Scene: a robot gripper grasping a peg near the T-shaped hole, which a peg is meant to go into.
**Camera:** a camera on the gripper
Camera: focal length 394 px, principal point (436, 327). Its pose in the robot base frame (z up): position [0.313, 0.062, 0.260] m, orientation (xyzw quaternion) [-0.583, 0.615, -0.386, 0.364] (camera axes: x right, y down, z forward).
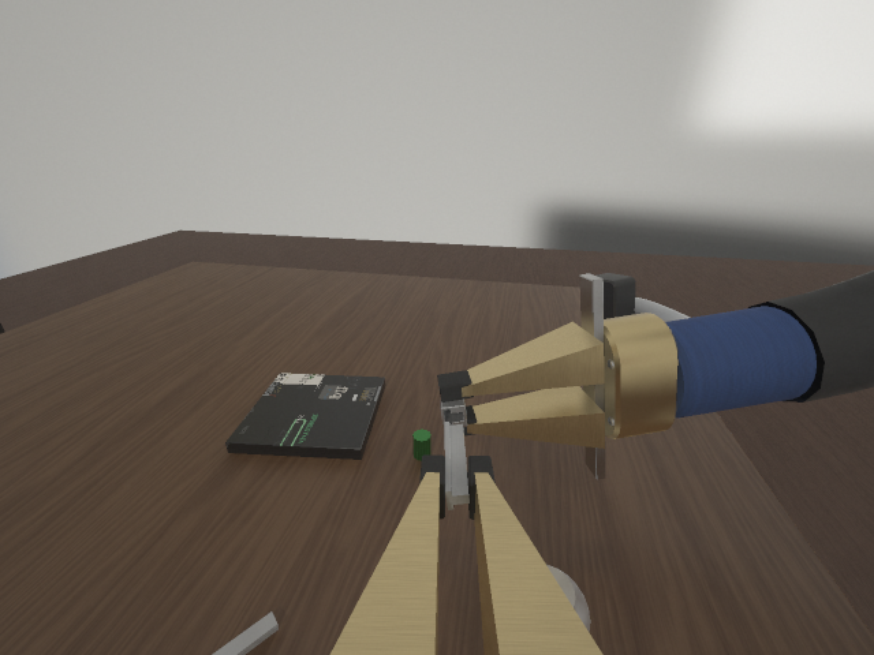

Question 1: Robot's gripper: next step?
It's lined up and straight, so push it straight in.
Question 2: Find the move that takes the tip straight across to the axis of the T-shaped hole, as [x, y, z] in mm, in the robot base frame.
[0.0, 0.0, 0.0]
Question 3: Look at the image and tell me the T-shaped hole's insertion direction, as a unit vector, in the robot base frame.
[0.99, -0.08, -0.14]
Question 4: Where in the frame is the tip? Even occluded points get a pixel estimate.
(454, 428)
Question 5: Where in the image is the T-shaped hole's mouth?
(454, 417)
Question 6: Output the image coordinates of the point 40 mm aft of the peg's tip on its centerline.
(457, 482)
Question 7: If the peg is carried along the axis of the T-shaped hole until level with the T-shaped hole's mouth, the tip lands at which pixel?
(454, 417)
